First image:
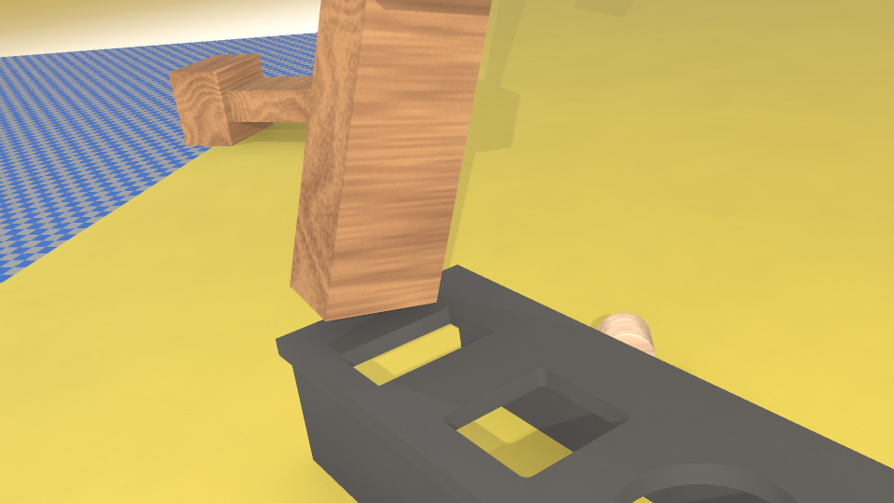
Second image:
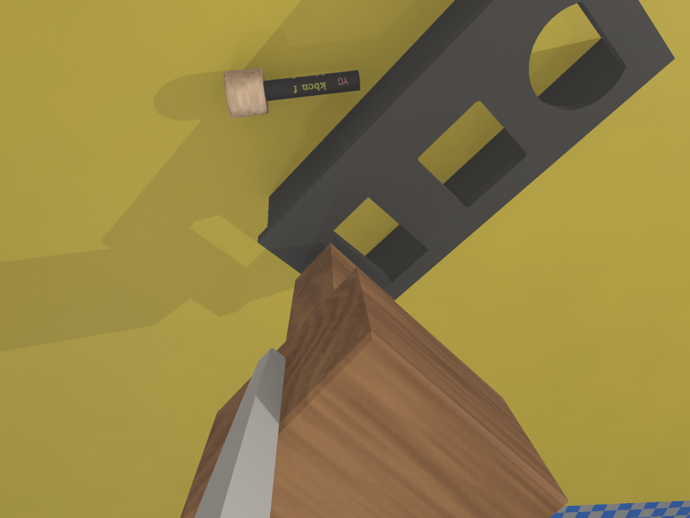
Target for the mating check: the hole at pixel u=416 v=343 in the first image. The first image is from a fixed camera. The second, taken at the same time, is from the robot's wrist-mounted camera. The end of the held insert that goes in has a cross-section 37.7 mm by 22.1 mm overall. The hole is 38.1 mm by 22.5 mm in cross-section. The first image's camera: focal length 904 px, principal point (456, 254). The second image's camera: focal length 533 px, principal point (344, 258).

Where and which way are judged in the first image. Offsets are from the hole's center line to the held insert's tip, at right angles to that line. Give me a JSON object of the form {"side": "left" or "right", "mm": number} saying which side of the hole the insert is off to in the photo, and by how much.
{"side": "left", "mm": 12.4}
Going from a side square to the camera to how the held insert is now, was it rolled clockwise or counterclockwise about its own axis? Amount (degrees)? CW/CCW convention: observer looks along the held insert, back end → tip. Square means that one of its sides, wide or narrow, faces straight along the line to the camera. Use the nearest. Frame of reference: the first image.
counterclockwise, 34°
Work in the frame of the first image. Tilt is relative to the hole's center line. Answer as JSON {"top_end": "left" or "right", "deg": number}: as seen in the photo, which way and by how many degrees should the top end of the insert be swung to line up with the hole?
{"top_end": "left", "deg": 16}
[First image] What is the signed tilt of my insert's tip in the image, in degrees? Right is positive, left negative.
-16°
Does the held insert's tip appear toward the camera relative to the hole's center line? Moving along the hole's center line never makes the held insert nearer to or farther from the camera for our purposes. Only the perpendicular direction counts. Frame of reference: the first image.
no
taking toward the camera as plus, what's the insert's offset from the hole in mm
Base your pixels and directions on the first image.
-21.0 mm
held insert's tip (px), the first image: (364, 294)
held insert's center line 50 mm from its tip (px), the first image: (387, 133)
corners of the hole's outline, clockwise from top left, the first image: (337, 355), (448, 307), (494, 332), (378, 385)
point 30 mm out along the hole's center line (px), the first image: (400, 246)
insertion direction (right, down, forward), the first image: [0.12, 0.91, 0.40]
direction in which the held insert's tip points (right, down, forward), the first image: [-0.17, 0.90, 0.40]
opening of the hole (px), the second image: (380, 241)
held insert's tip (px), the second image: (345, 289)
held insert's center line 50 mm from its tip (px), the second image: (351, 336)
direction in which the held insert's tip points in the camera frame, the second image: [-0.04, -0.26, 0.96]
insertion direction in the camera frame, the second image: [-0.10, -0.52, 0.85]
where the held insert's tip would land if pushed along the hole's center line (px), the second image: (343, 279)
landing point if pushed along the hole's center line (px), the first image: (368, 317)
